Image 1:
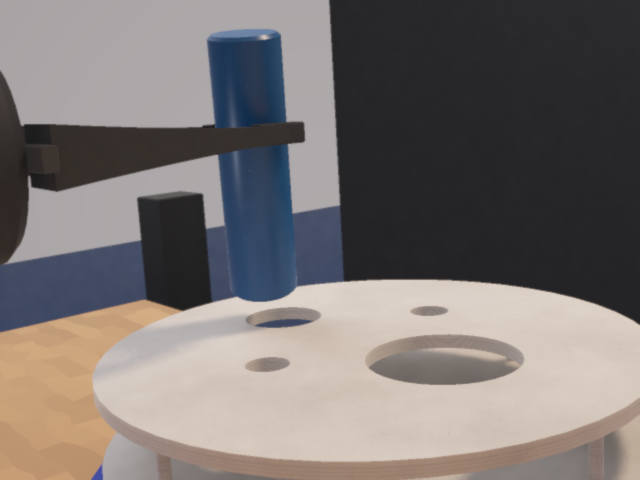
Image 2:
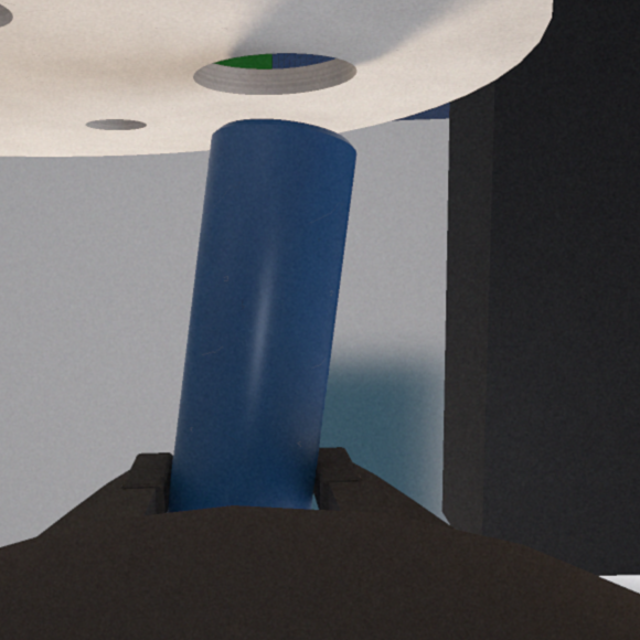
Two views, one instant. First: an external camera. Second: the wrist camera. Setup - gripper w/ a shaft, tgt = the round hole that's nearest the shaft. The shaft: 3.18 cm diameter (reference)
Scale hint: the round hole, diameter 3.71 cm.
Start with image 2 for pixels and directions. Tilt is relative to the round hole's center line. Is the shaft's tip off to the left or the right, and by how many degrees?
The right, 8°
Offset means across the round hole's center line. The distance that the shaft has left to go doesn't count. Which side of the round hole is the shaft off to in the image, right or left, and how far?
Right, 2 mm
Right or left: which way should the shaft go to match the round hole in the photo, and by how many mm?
Left, 2 mm
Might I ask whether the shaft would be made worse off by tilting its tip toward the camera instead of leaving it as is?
No
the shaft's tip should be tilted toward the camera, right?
yes
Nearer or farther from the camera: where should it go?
farther
